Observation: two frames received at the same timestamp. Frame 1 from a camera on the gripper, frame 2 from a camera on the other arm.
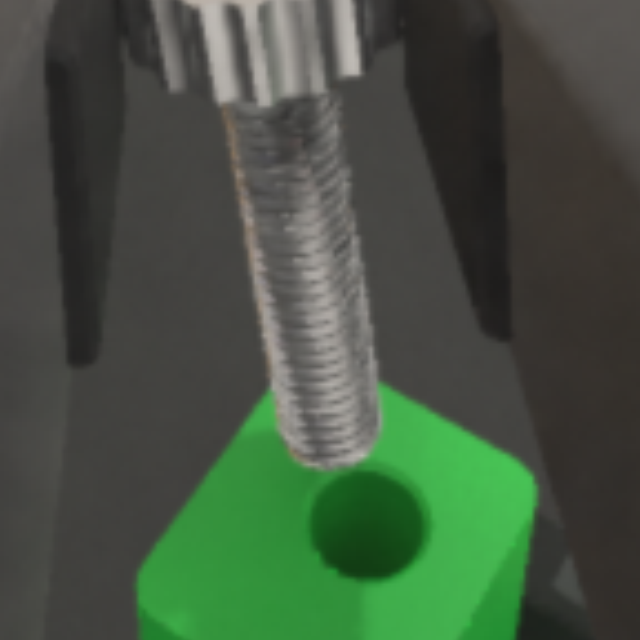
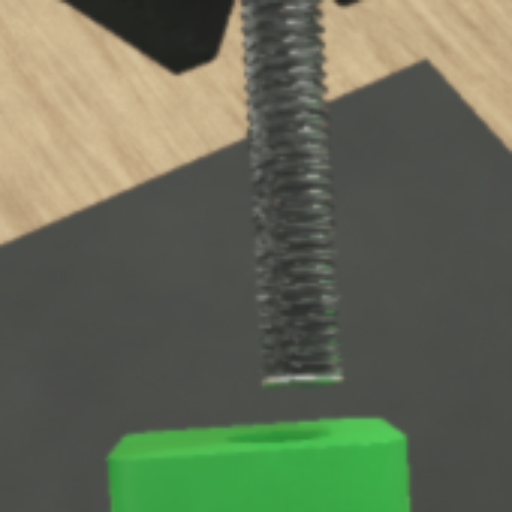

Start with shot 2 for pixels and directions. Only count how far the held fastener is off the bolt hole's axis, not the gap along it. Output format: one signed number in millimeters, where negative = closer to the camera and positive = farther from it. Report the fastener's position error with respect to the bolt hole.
5

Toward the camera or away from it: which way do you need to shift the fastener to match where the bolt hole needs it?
Toward

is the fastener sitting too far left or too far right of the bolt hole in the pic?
too far right

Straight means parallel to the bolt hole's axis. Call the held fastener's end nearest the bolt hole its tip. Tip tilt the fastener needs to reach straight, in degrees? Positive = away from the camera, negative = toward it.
+8.5°
